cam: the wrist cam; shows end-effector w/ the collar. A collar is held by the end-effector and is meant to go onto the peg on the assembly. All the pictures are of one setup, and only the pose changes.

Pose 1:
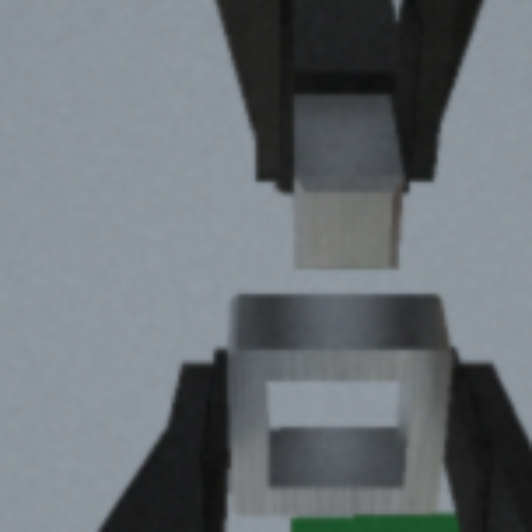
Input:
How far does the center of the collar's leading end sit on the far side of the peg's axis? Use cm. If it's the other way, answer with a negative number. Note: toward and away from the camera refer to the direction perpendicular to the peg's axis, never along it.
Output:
0.30
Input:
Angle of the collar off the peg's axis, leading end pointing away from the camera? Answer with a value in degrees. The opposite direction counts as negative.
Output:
0
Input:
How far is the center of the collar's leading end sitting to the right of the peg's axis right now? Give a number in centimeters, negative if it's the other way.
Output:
-0.32
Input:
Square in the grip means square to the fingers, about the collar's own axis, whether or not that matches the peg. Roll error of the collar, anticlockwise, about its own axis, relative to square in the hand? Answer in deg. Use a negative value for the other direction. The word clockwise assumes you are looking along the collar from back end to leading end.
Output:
0
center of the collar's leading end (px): (334, 377)
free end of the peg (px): (348, 230)
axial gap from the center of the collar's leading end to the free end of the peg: 2.79 cm

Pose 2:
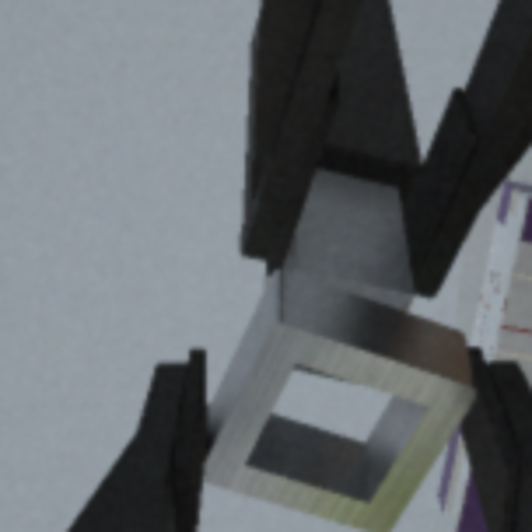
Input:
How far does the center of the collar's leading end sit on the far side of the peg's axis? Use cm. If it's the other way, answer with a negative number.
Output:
0.30
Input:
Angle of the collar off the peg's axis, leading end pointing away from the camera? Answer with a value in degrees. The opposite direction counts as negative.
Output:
1
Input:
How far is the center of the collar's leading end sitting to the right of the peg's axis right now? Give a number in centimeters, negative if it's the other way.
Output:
-0.10
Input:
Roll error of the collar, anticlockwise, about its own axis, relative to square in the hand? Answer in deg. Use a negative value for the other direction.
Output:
-22
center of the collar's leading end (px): (332, 377)
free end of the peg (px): (338, 337)
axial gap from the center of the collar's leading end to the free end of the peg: 0.37 cm

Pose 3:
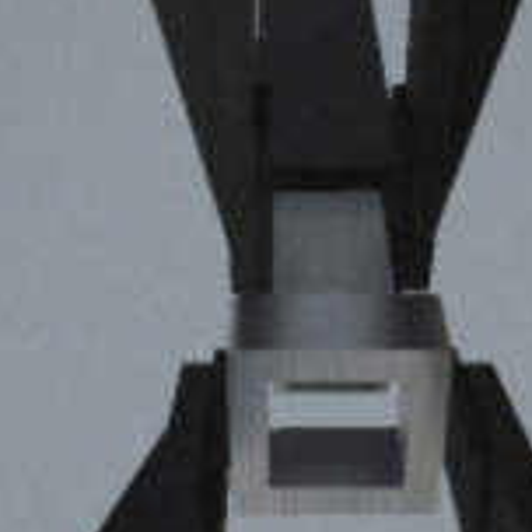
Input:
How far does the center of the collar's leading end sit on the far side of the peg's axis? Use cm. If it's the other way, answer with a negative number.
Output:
0.00
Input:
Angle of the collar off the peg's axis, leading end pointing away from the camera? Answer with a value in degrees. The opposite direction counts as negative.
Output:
0
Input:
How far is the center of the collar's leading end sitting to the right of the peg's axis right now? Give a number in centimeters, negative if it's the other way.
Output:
0.00
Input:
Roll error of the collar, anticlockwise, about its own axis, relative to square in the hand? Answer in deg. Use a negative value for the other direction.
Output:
0
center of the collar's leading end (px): (334, 377)
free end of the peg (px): (332, 354)
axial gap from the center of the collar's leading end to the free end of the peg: 0.45 cm

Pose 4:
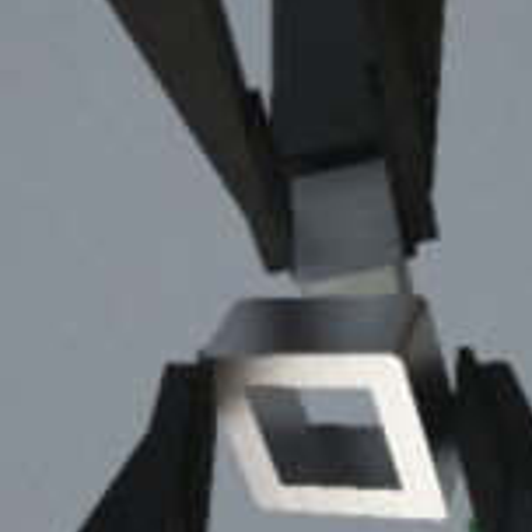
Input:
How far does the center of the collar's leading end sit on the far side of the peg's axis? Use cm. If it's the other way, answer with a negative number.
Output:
-0.63
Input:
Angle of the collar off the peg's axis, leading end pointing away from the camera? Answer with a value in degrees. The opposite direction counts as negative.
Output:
-3
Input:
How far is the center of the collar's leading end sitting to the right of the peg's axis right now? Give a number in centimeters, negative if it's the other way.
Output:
-0.16
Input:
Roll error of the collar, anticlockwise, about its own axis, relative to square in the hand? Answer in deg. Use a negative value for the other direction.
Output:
17
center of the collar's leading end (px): (352, 376)
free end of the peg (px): (359, 309)
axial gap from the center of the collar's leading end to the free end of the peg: 2.25 cm

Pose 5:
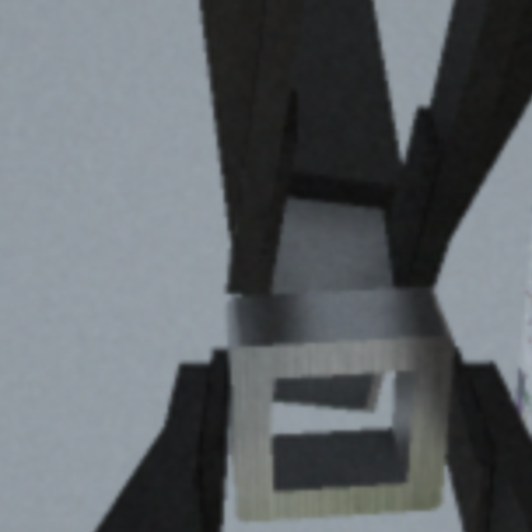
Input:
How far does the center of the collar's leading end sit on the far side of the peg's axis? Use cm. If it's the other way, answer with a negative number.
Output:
0.01
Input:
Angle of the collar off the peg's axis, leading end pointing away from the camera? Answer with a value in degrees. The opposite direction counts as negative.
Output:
3
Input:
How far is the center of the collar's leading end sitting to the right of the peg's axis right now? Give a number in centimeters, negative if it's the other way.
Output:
0.03
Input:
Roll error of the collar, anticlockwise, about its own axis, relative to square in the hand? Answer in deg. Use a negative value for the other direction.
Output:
0
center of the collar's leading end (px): (329, 378)
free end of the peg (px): (326, 368)
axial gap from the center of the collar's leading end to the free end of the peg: 0.19 cm

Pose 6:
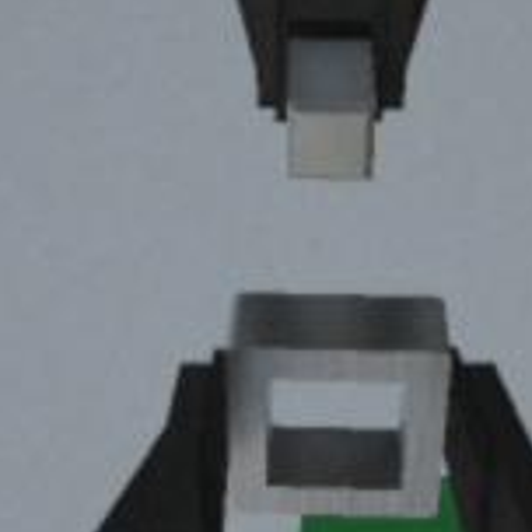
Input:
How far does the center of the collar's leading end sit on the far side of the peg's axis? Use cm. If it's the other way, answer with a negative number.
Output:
-0.48
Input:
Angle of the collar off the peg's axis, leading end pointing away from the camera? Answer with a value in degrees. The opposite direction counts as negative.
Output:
0
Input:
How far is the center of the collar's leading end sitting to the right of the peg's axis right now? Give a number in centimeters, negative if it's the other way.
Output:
0.00
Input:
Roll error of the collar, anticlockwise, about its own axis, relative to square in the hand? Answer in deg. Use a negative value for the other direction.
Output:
0
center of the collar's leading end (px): (336, 377)
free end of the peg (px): (330, 144)
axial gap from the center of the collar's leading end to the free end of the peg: 6.86 cm

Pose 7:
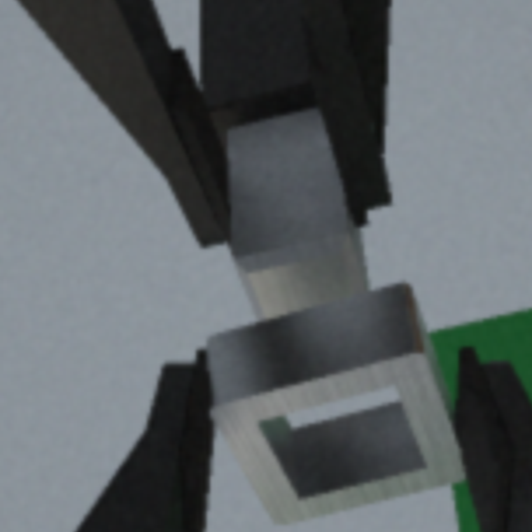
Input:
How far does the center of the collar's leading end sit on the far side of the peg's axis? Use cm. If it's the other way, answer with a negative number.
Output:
0.17
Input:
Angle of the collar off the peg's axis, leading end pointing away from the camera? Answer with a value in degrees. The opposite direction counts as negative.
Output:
0
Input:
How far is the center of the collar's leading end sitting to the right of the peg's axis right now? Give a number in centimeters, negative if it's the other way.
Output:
0.25
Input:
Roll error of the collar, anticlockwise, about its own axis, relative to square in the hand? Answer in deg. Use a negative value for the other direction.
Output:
18
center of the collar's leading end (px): (334, 373)
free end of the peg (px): (305, 295)
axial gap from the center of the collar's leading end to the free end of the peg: 1.17 cm

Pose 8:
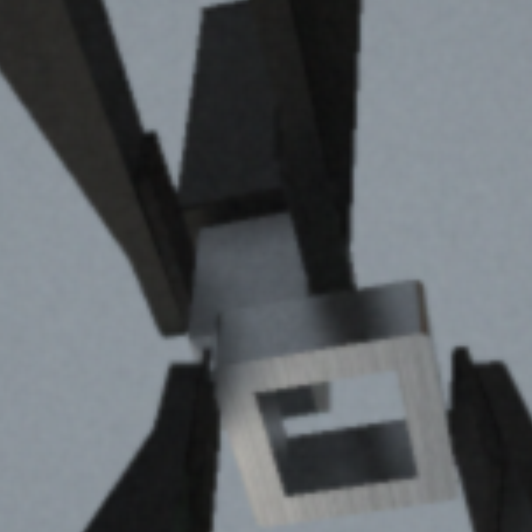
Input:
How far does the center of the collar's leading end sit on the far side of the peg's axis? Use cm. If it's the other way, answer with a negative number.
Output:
-0.21
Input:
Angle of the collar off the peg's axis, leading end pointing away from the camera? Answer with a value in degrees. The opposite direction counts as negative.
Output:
0
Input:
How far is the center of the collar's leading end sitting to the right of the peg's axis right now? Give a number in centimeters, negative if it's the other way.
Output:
0.91
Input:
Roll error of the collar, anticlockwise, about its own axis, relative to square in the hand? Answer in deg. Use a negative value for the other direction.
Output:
12
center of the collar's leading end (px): (337, 377)
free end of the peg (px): (261, 383)
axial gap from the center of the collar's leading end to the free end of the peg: 0.17 cm
